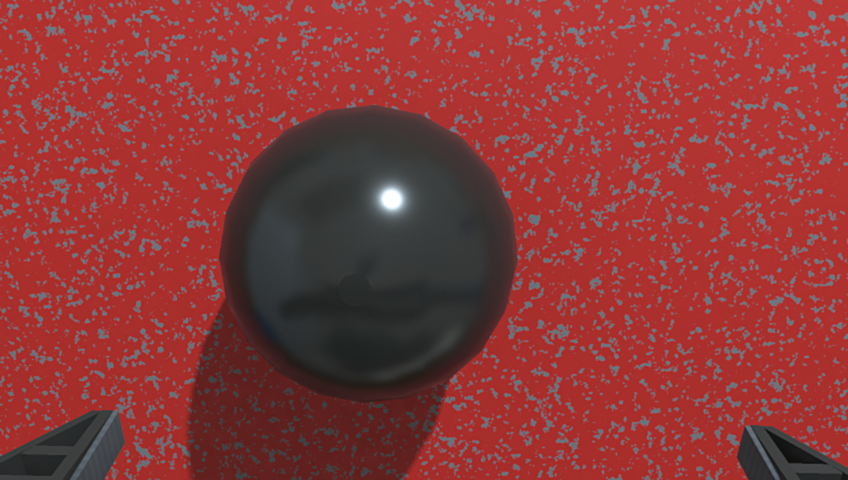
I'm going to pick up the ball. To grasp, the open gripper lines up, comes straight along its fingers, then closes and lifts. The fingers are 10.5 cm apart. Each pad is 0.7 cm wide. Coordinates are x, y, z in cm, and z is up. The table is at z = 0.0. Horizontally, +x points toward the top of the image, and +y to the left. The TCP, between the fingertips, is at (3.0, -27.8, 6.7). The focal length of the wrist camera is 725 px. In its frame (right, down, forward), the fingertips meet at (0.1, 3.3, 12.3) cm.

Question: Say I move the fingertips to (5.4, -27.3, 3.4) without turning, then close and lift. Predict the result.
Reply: It's held firmly, and lifts cleanly.
